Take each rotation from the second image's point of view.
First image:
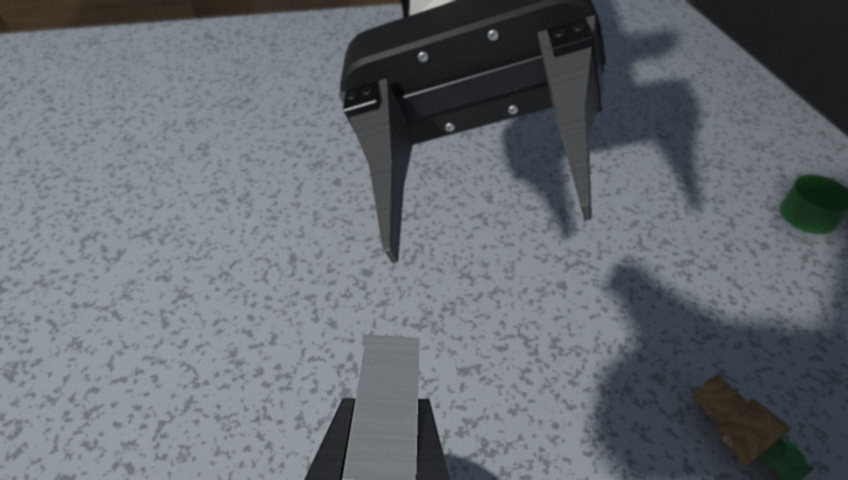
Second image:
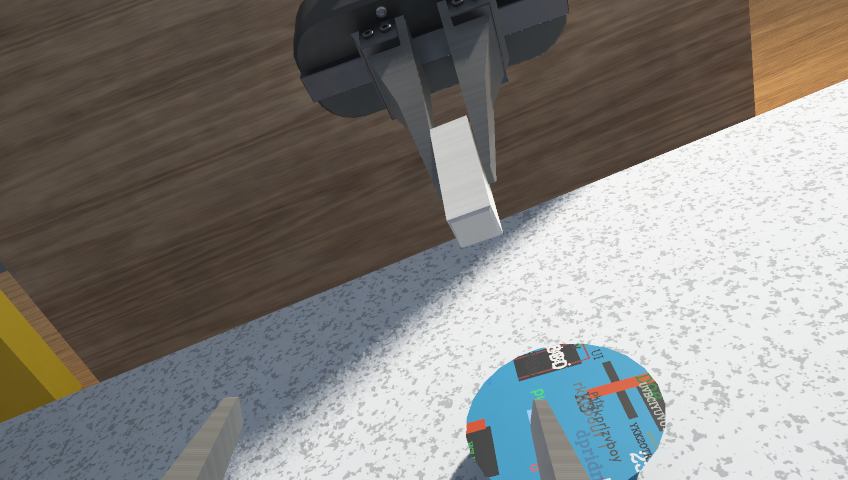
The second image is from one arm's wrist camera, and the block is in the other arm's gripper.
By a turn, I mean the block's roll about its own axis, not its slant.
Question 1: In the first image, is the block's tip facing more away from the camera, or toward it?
away
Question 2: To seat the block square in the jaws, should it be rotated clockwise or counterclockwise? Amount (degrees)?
4° clockwise
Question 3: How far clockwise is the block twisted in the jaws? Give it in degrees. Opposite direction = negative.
-4
